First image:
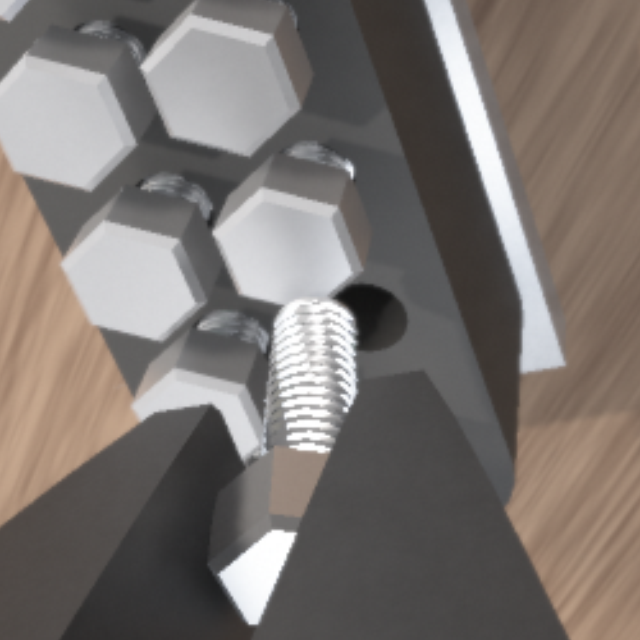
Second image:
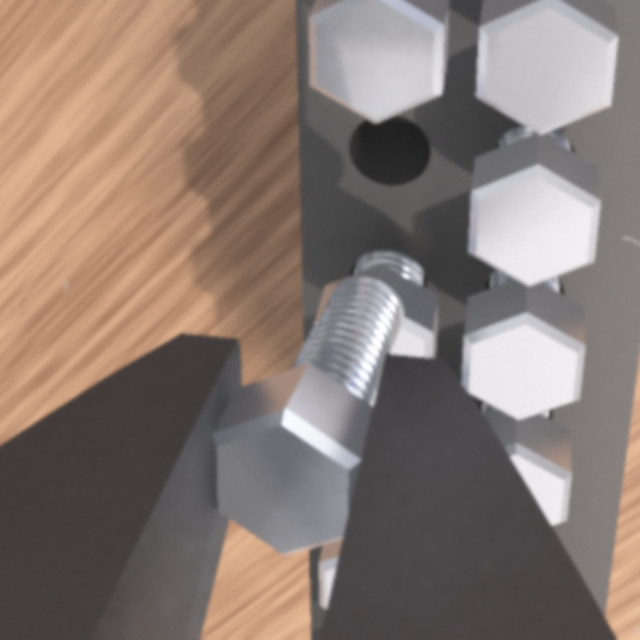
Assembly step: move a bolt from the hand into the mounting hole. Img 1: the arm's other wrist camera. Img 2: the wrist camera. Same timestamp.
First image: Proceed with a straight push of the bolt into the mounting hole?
Not yet. Swing the bolt's rear end 9° to the left and 3° nearer to the camera, pivoting on its tip. Shift the bolt 4.7 mm to the right and 9.1 mm further from the camera. Then slide it straight in.
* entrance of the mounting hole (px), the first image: [365, 317]
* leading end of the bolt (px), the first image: [315, 326]
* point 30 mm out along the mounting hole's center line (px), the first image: [315, 537]
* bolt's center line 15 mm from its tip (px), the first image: [308, 451]
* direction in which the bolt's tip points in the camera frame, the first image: [-0.05, -0.51, 0.86]
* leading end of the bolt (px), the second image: [367, 308]
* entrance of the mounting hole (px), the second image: [389, 150]
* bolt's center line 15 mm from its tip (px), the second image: [325, 396]
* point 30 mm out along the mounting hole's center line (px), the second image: [347, 330]
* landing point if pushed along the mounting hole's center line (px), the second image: [384, 228]
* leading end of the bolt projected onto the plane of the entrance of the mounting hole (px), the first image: [339, 239]
